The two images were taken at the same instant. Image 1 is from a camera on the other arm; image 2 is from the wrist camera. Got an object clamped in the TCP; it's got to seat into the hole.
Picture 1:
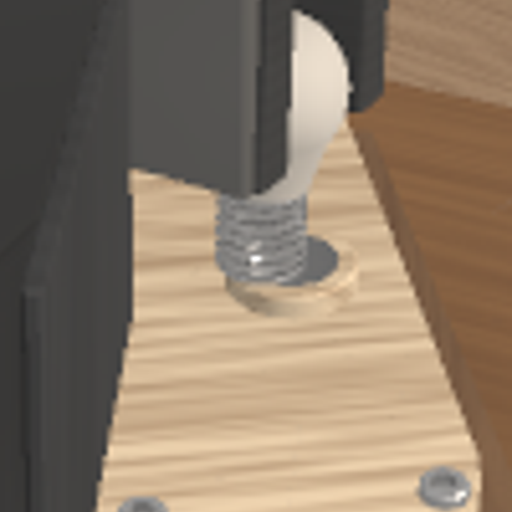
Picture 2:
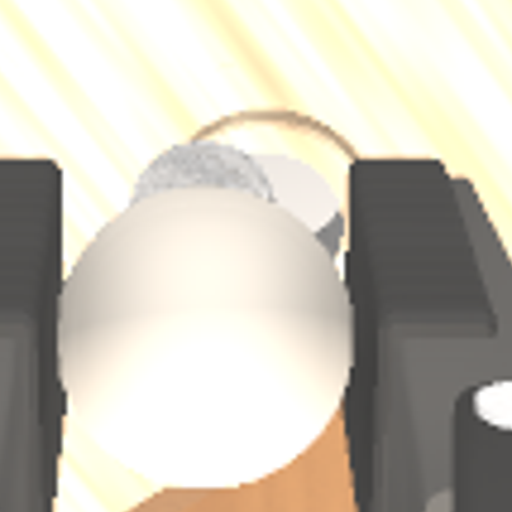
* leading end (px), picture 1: [259, 264]
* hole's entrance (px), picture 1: [291, 259]
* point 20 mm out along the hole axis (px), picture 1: [291, 127]
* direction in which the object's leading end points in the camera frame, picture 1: [-0.02, 0.94, 0.35]
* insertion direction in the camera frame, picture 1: [0.03, 0.90, 0.43]
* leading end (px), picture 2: [202, 207]
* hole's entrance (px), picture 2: [266, 225]
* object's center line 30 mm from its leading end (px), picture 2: [205, 367]
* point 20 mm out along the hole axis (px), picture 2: [249, 327]
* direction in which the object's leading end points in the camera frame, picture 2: [0.00, -0.40, 0.92]
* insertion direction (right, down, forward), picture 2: [0.10, -0.40, 0.91]
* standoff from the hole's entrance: 2 mm
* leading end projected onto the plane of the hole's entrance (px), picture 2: [204, 200]
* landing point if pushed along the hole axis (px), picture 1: [259, 274]
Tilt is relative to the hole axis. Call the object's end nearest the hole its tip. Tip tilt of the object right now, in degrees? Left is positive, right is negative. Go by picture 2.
+5°
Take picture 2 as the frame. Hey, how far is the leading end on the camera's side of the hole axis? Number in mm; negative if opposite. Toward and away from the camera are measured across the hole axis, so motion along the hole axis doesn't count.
1
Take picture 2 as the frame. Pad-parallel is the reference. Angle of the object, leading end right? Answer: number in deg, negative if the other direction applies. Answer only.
0
